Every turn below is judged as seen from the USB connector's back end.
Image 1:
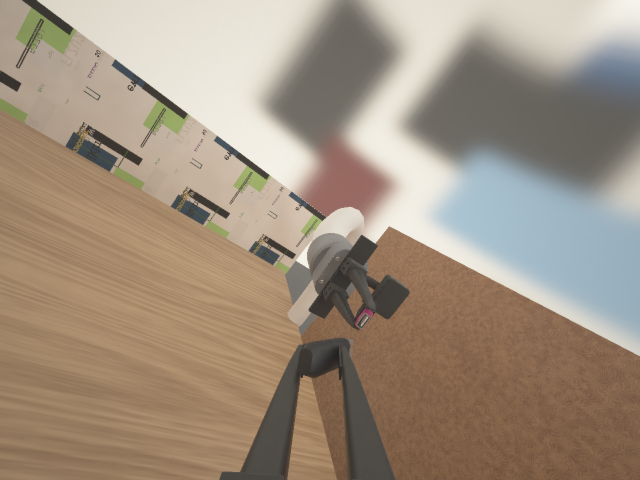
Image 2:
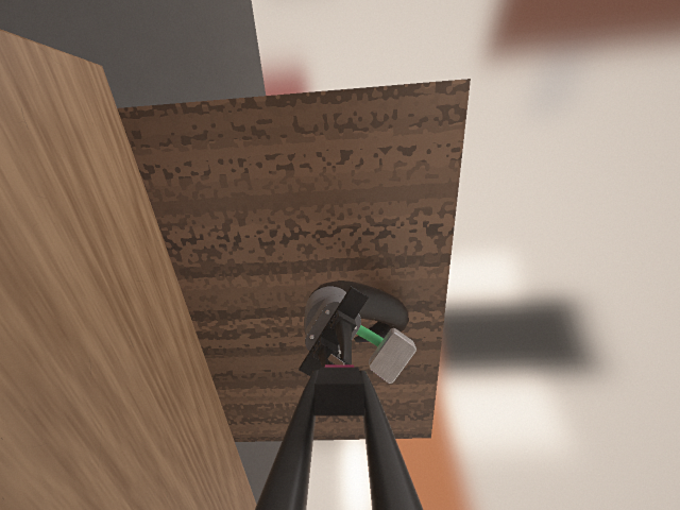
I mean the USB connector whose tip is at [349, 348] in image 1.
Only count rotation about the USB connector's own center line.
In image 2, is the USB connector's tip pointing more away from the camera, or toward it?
toward
